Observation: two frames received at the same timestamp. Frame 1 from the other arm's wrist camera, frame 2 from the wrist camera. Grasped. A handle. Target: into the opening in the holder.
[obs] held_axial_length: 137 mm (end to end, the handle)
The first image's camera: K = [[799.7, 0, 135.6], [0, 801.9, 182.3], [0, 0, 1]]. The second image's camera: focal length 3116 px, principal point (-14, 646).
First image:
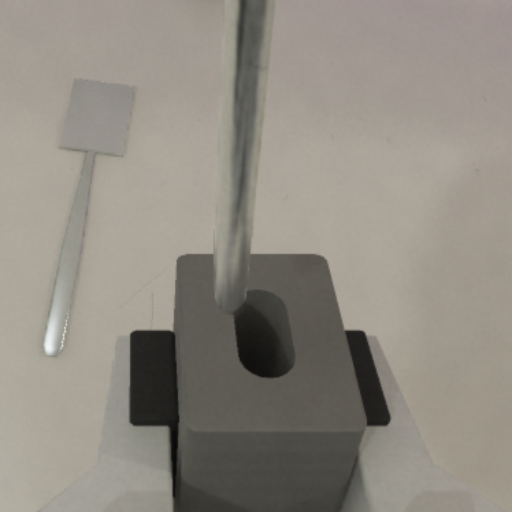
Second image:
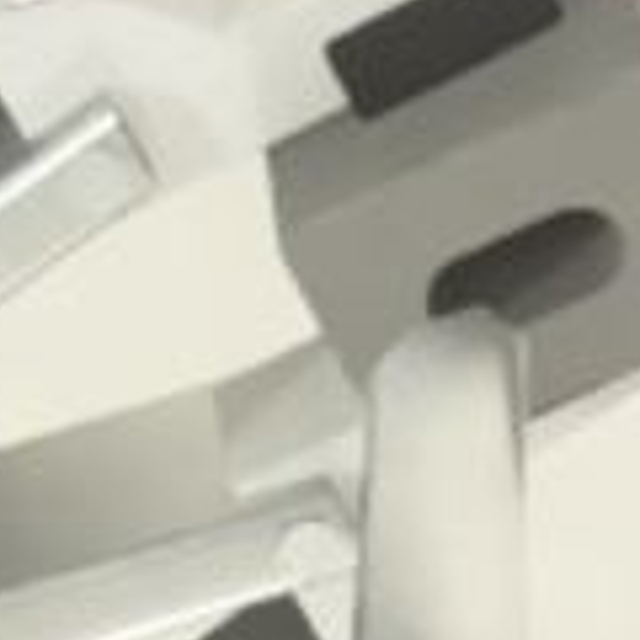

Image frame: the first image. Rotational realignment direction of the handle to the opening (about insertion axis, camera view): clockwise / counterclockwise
counterclockwise
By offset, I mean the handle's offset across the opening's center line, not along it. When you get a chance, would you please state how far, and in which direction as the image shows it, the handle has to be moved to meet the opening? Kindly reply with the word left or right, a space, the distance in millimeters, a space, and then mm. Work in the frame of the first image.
right 4 mm
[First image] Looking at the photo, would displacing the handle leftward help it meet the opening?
No
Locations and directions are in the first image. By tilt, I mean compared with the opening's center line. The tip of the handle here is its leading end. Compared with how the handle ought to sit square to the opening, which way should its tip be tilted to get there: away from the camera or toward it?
Toward it
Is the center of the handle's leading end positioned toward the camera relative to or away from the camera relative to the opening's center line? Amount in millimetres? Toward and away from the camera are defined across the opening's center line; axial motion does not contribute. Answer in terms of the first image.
Toward, 5 mm
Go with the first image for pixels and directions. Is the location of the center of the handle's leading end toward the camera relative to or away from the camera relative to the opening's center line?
Toward
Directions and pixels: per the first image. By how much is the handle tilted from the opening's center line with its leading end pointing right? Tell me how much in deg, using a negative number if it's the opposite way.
1
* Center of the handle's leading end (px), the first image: (227, 291)
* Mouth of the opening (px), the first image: (263, 331)
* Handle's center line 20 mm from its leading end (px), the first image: (237, 152)
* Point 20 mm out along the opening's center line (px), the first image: (284, 202)
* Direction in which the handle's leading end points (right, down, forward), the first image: [0.04, 0.68, 0.73]
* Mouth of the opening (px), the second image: (525, 276)
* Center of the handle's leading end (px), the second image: (446, 331)
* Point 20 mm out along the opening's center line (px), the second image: (571, 445)
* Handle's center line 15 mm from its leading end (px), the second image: (443, 469)
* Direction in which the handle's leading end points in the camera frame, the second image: [0.13, -0.58, 0.80]
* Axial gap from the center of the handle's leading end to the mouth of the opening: 12 mm
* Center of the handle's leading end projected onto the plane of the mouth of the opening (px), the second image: (425, 237)
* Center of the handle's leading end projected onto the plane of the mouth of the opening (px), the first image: (219, 362)
